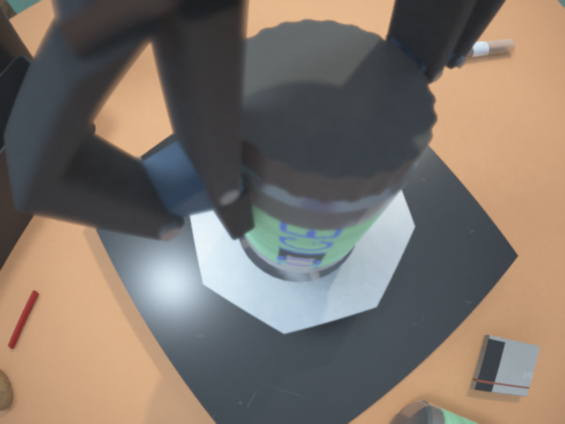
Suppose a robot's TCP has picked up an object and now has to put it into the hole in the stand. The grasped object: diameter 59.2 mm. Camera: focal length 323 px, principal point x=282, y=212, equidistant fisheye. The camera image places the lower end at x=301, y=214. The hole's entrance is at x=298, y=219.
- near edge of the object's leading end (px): x=297, y=269
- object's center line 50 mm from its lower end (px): x=314, y=161
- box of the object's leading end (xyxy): [244, 165, 355, 269]
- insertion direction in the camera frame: [0.03, 0.30, 0.95]
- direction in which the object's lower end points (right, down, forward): [-0.04, 0.38, 0.93]
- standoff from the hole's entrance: 6.5 mm
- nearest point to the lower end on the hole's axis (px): x=298, y=215
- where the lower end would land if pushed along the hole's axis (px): x=300, y=217
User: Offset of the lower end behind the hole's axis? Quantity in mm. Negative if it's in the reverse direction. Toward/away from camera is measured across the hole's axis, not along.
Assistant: 0.8
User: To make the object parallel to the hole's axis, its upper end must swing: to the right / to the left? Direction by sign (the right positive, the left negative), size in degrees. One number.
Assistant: -4
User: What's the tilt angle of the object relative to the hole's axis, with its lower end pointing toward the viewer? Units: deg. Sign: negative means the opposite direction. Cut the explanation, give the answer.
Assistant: 5
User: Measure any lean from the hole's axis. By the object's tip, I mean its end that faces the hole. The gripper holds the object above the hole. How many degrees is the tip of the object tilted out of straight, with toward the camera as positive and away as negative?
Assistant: +5°
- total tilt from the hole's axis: 6 degrees
